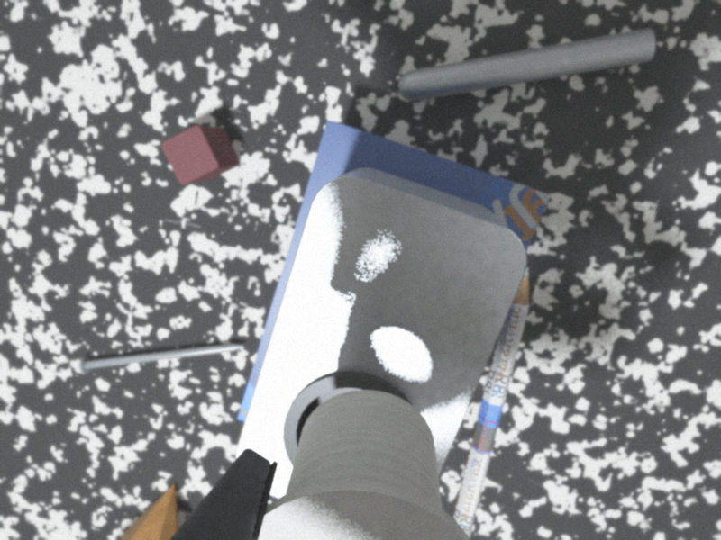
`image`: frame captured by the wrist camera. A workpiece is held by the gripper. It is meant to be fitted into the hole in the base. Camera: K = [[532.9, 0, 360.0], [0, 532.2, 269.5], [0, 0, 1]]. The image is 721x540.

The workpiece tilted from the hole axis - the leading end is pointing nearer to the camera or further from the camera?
nearer
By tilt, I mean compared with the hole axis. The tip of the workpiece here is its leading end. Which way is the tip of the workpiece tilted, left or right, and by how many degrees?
Left, 3 degrees
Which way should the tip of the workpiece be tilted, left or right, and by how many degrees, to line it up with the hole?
Right, 3 degrees
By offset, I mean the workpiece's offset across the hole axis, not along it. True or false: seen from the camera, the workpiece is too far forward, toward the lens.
True
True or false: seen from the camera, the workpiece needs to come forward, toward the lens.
False
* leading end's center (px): x=367, y=448
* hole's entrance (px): x=351, y=439
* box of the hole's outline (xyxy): [296, 387, 407, 489]
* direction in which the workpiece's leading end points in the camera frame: [0.06, -0.32, 0.95]
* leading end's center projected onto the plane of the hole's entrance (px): x=375, y=400
